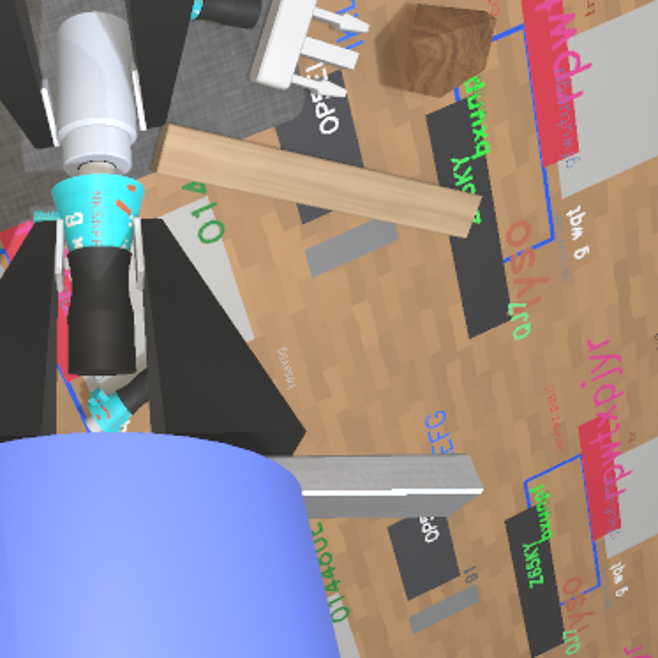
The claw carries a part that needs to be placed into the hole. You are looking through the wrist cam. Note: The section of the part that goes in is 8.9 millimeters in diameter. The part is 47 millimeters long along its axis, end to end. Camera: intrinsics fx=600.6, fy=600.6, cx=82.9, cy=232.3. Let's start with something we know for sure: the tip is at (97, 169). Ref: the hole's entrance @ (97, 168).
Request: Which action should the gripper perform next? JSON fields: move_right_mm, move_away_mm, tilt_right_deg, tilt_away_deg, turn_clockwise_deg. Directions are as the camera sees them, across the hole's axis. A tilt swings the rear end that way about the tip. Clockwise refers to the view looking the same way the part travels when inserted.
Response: {"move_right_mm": 0.0, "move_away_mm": 0.0, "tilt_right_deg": 0, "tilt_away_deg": 0, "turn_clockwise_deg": 0}

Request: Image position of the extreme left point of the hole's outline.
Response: (77, 169)

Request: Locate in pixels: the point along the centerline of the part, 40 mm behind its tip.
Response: (101, 340)

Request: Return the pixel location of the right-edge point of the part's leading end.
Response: (115, 168)

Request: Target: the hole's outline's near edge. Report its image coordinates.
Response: (97, 160)

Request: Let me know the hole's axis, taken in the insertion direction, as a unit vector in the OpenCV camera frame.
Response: [-0.01, -0.95, 0.31]

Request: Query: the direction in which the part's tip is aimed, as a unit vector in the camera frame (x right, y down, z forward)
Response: [-0.01, -0.95, 0.31]

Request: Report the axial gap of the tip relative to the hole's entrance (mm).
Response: 0 mm

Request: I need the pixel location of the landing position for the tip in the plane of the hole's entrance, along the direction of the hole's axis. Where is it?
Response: (97, 168)

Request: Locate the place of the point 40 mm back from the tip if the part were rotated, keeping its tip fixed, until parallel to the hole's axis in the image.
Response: (101, 340)
